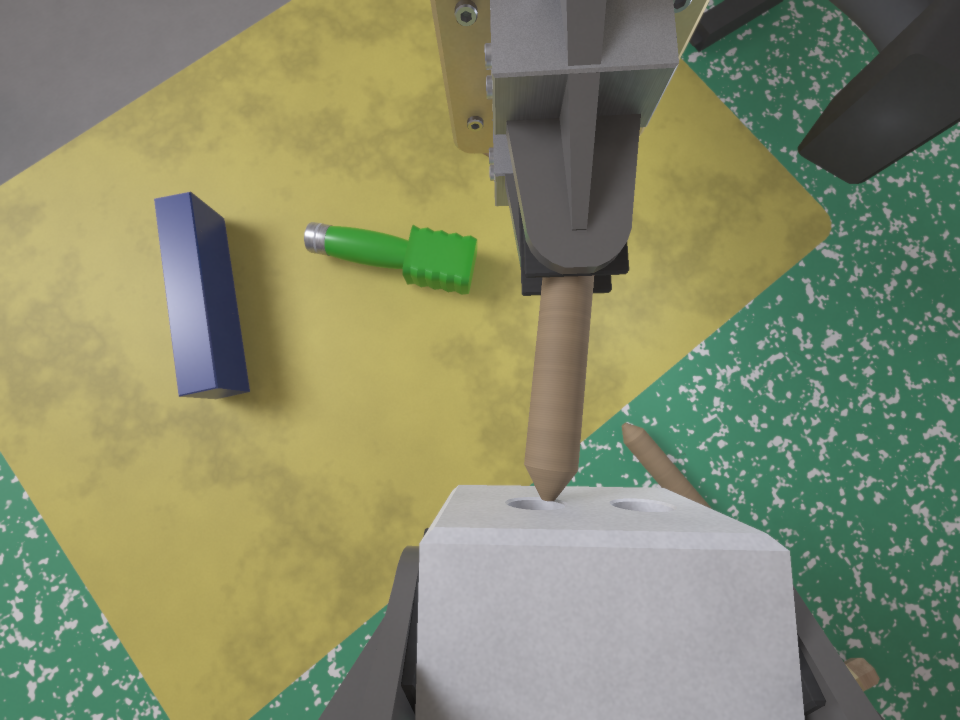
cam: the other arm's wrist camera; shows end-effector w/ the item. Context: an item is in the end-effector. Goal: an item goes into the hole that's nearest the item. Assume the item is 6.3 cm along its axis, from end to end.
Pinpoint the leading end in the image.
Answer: x=547, y=500
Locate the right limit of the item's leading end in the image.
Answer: x=554, y=501
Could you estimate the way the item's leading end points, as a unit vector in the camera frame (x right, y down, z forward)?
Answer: [-0.11, 0.99, -0.12]
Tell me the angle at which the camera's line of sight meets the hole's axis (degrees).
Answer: 79°
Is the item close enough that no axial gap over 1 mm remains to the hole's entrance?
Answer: yes
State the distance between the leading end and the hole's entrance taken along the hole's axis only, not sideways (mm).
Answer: 0 mm
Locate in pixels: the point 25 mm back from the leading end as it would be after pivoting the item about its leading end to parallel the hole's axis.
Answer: x=546, y=386
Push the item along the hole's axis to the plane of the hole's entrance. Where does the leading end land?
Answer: x=547, y=501
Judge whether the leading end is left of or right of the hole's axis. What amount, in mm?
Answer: right, 3 mm
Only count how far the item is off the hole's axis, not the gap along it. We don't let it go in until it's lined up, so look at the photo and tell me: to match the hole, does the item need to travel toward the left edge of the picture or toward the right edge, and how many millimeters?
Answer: Toward the left edge, 3 mm
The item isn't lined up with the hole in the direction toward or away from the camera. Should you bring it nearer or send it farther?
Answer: Nearer
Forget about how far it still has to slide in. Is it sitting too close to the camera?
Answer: No
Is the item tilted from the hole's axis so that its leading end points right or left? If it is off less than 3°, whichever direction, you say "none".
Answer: left
